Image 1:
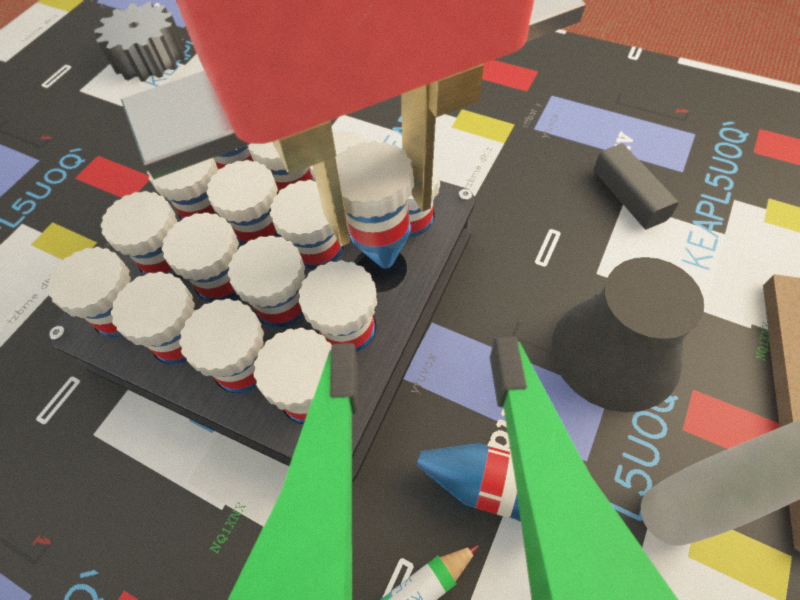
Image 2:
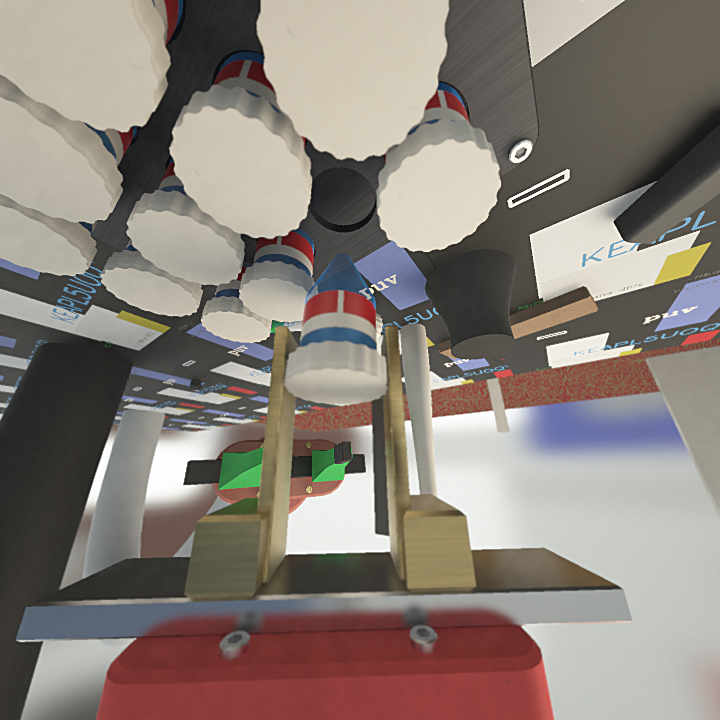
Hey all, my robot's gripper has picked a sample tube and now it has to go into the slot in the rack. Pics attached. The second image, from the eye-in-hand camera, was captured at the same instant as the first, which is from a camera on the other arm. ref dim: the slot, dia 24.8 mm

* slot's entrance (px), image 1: (379, 268)
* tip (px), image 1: (386, 262)
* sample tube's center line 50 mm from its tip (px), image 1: (369, 172)
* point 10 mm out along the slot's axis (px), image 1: (377, 255)
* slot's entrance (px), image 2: (342, 203)
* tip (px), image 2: (342, 259)
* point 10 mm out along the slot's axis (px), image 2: (341, 223)
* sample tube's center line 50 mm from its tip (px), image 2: (337, 386)
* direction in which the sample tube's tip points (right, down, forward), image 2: [0.00, -0.90, 0.45]
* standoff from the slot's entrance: 16.9 mm
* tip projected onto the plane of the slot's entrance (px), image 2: (343, 226)
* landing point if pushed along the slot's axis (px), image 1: (388, 284)
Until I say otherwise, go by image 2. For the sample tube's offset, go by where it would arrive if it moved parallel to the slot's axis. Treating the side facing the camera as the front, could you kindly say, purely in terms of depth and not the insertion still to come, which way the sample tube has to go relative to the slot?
Toward the front
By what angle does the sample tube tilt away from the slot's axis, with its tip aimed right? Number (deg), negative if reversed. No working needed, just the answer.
1
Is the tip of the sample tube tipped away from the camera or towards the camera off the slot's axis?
away
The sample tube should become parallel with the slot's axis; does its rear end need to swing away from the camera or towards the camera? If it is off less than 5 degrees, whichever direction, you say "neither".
neither
